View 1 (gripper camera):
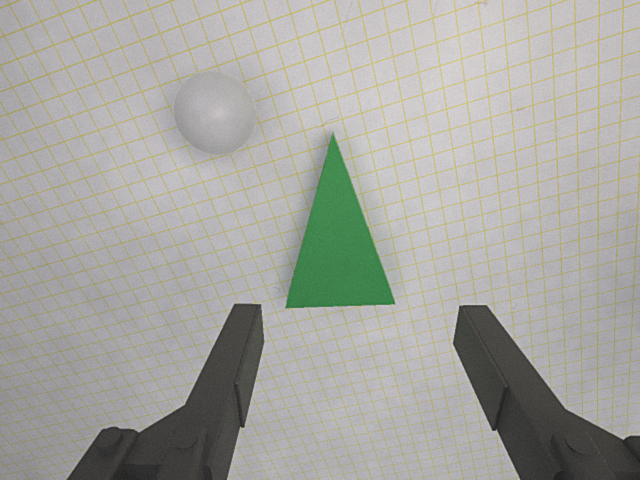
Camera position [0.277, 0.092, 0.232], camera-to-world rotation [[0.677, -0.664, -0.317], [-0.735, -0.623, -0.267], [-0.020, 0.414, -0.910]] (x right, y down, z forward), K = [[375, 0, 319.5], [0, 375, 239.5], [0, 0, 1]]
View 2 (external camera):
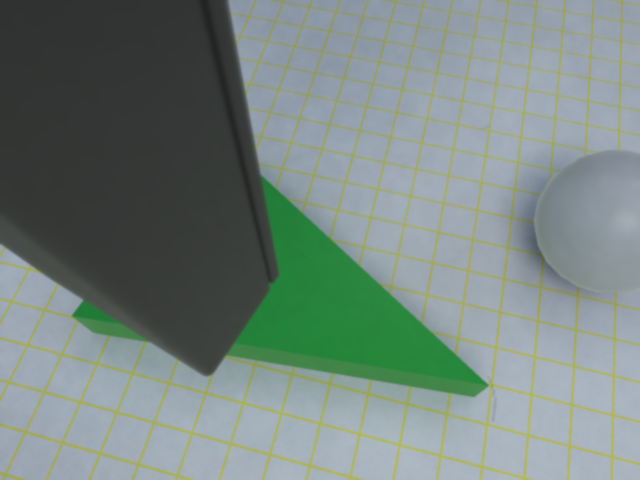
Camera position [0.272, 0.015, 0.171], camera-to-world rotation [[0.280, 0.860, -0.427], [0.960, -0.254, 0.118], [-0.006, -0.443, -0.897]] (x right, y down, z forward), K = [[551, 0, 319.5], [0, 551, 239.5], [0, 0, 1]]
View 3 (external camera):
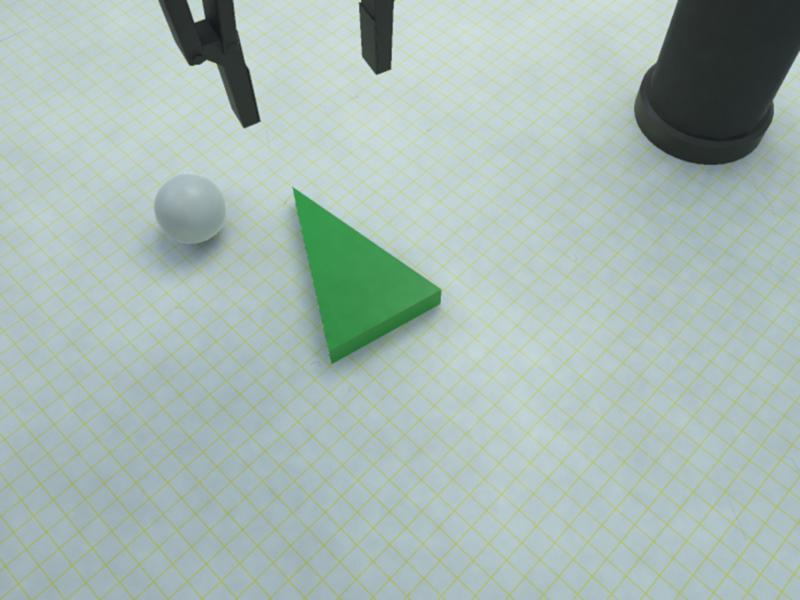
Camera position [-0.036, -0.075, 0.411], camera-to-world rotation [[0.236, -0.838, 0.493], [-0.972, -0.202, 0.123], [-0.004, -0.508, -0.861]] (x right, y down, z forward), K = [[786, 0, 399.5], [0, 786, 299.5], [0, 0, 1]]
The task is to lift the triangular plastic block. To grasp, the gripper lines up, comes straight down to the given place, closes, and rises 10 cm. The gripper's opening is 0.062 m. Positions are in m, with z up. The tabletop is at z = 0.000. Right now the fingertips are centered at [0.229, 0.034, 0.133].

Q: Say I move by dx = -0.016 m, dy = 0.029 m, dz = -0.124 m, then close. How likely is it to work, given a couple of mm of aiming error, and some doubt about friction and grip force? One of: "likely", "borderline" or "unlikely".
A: unlikely

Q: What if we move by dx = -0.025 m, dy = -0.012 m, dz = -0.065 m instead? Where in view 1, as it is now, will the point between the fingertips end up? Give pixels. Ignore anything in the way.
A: [330, 287]

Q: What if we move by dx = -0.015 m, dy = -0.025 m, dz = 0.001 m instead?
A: [379, 390]

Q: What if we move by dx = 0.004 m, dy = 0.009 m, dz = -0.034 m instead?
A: [342, 251]

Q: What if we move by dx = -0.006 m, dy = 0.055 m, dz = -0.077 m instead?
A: [257, 165]
